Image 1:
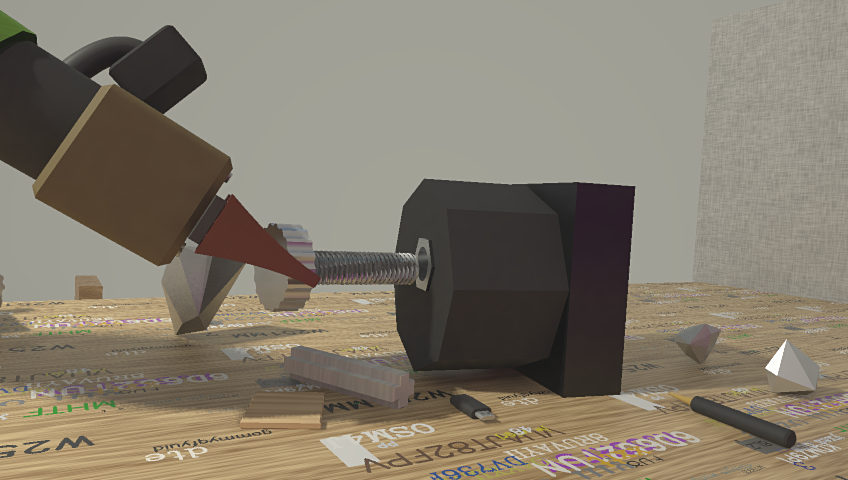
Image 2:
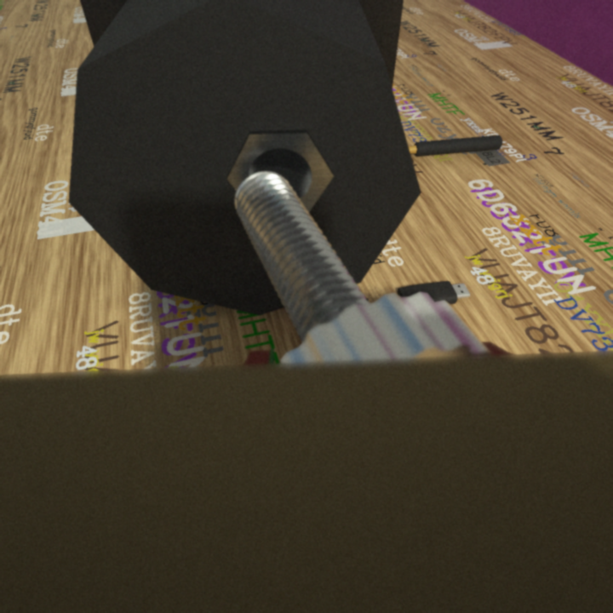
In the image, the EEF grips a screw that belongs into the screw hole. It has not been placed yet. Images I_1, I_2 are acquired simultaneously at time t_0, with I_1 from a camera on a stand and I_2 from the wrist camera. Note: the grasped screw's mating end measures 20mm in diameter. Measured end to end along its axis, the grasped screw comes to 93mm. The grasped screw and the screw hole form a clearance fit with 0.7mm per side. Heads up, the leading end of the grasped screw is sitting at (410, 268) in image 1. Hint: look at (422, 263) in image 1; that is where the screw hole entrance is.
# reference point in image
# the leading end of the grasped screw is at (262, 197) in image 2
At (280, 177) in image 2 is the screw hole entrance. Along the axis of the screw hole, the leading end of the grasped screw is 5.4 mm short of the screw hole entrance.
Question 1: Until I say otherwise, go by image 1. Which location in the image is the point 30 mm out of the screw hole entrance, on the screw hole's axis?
(375, 262)
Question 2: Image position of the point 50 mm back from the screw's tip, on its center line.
(340, 268)
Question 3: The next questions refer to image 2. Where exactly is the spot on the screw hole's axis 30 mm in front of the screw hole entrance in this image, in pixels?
(281, 233)
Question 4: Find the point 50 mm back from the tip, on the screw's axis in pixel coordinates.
(318, 292)
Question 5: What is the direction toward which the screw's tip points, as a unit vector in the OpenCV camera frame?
[-0.36, -0.66, 0.66]
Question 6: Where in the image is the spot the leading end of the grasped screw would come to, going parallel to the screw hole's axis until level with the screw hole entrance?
(262, 188)
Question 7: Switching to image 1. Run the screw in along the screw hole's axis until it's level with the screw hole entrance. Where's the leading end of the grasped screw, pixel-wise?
(418, 268)
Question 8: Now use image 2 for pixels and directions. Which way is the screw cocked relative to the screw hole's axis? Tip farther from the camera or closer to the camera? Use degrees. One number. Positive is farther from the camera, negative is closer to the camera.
2.8
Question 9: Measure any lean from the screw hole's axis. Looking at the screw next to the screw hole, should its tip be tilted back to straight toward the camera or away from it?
Its tip should be tilted back toward the camera.
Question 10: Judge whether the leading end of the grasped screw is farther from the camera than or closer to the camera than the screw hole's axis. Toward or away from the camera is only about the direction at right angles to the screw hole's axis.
Farther
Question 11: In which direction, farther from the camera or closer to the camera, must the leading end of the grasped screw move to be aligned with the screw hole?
Closer
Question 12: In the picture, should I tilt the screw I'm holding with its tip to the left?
No
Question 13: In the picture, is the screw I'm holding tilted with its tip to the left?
Yes
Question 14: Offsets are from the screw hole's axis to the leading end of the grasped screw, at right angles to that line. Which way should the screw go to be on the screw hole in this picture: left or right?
right
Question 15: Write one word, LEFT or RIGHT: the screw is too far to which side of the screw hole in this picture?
LEFT
